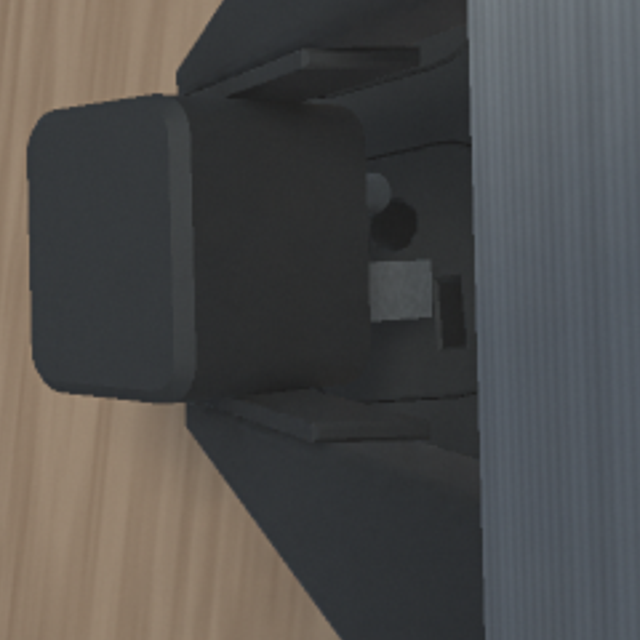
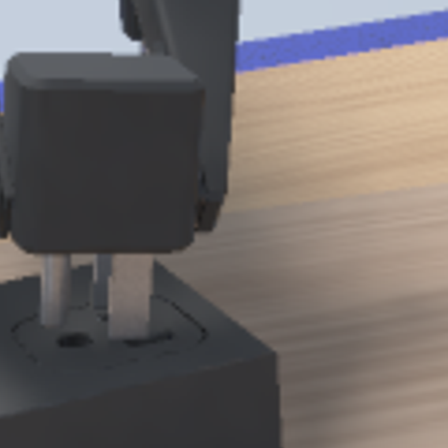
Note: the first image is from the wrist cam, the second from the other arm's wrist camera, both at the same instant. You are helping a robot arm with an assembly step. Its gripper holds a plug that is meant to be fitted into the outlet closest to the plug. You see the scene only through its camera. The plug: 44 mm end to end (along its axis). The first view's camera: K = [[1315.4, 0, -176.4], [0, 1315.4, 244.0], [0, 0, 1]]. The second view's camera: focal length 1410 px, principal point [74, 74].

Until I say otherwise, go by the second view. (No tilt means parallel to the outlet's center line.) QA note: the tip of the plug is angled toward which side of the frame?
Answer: Left
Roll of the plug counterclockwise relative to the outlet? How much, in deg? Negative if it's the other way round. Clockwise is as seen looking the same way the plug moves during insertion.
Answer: -7.8
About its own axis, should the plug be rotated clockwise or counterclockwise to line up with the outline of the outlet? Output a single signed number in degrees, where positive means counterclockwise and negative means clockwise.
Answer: 7.8
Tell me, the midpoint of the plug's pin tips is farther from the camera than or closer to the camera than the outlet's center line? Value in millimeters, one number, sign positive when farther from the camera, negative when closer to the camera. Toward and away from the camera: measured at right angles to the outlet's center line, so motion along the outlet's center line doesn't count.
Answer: -1.6
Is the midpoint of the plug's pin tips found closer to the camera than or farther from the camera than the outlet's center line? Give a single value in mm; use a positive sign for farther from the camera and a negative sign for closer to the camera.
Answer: -1.6
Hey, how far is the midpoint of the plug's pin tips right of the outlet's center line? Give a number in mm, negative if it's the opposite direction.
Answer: -3.1
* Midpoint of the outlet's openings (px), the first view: [394, 275]
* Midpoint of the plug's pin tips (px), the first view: [376, 243]
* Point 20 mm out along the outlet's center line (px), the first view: [284, 254]
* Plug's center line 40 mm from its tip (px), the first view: [123, 249]
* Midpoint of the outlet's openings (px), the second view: [107, 332]
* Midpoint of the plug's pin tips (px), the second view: [88, 323]
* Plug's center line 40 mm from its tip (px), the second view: [102, 89]
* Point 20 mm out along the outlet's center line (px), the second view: [97, 218]
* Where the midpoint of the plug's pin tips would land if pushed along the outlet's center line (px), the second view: [89, 337]
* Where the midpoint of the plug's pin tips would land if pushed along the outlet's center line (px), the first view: [389, 246]
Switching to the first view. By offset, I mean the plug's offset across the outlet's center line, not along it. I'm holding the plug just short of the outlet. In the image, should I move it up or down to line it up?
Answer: down
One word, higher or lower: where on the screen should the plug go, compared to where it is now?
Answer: lower
